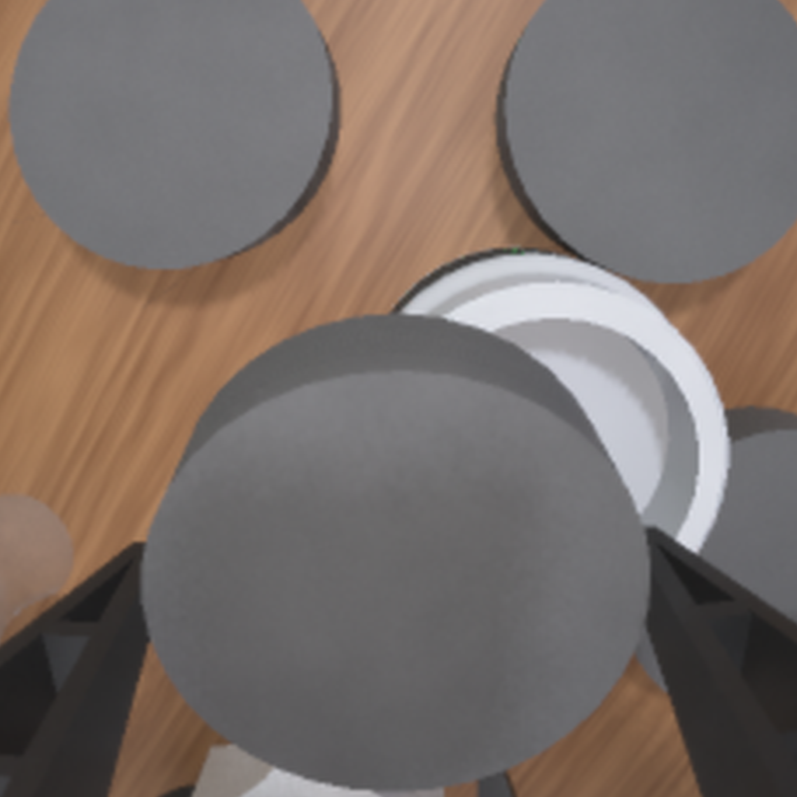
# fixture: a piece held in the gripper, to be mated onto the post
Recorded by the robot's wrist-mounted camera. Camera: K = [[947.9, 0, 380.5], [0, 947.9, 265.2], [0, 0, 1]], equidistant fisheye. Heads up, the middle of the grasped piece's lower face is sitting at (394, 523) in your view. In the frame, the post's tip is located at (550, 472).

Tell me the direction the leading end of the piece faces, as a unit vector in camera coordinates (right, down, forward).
[0.00, -0.23, 0.97]

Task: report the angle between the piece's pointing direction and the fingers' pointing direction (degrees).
1 degree

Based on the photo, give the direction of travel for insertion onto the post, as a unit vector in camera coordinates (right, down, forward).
[0.04, -0.06, 1.00]

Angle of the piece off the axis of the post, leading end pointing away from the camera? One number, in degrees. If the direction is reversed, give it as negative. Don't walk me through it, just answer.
-10

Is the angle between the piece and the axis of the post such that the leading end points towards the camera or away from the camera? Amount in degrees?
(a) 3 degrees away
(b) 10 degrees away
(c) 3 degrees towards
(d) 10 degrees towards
d

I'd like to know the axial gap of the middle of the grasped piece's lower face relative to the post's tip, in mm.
5.0 mm

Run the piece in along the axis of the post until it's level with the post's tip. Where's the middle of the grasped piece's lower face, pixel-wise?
(394, 511)

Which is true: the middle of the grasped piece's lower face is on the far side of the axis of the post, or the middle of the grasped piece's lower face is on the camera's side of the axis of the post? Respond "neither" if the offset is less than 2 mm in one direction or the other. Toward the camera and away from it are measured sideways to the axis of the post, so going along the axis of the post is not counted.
neither

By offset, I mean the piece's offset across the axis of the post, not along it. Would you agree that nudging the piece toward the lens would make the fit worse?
No
